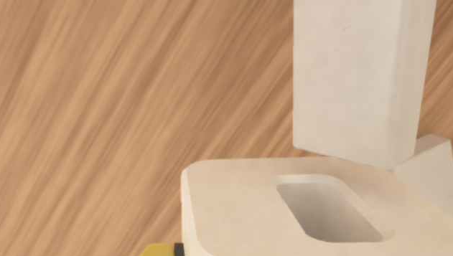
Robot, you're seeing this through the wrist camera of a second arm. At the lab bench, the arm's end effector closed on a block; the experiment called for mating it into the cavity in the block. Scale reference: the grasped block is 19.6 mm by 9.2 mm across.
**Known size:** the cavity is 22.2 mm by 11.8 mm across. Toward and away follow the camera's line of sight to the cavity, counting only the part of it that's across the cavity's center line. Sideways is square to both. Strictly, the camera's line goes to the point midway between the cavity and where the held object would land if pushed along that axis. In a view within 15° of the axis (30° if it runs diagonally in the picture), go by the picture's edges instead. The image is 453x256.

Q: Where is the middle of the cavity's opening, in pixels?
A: (323, 202)
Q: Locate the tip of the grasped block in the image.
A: (347, 150)
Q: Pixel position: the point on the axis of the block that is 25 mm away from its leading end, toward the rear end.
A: (357, 11)
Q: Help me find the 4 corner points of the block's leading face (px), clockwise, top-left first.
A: (292, 147), (318, 135), (412, 155), (386, 170)
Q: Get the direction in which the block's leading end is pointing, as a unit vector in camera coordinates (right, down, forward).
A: [0.15, 0.91, 0.39]
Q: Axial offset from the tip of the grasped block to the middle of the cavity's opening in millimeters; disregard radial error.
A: 6.8 mm
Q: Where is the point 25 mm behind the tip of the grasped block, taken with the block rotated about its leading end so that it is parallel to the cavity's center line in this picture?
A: (375, 9)
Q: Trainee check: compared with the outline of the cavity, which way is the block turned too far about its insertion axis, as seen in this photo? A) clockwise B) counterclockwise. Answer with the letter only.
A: B
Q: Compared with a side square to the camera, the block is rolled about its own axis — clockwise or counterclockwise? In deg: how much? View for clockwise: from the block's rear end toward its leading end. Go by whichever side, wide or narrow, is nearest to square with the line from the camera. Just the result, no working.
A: Clockwise, 30°
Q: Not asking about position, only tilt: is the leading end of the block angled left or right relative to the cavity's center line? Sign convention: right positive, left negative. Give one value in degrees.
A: 6
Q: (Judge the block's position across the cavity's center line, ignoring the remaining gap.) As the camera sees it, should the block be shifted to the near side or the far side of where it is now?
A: the near side
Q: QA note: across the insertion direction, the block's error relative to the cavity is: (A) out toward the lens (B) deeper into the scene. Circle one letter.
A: B
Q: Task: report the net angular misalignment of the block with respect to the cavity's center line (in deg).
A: 7°
